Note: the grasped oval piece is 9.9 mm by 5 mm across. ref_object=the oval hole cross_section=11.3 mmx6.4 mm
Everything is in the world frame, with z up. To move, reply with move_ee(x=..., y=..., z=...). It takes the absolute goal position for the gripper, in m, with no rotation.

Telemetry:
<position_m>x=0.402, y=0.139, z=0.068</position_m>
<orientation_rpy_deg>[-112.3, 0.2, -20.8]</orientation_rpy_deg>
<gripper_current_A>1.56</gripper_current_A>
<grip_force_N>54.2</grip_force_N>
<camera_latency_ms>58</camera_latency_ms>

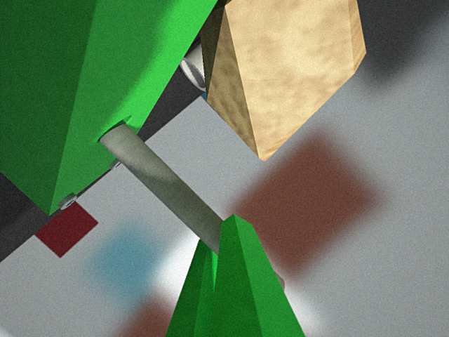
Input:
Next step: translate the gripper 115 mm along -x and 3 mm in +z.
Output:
move_ee(x=0.287, y=0.139, z=0.071)

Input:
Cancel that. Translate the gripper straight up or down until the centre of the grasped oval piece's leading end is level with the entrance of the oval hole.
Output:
move_ee(x=0.402, y=0.139, z=0.068)
